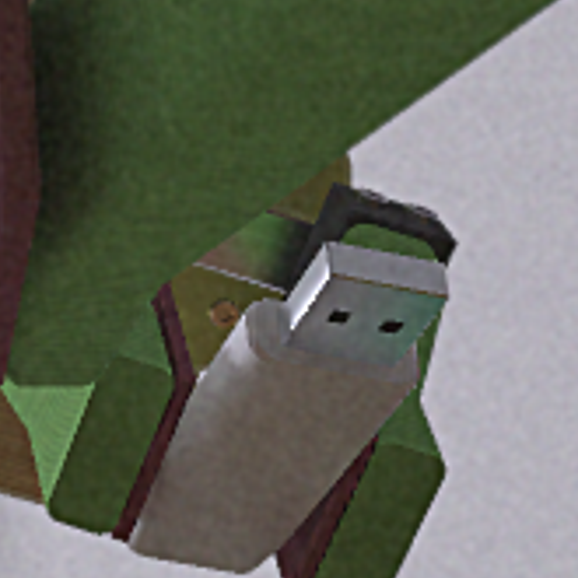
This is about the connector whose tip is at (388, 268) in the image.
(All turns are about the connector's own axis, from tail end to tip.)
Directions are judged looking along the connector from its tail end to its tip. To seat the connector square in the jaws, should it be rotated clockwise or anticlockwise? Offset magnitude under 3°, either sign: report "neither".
anticlockwise

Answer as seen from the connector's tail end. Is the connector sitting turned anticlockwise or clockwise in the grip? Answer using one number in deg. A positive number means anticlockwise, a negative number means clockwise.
-9

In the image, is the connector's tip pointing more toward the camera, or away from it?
toward

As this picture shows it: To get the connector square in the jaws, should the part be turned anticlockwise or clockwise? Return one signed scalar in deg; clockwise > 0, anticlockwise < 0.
9
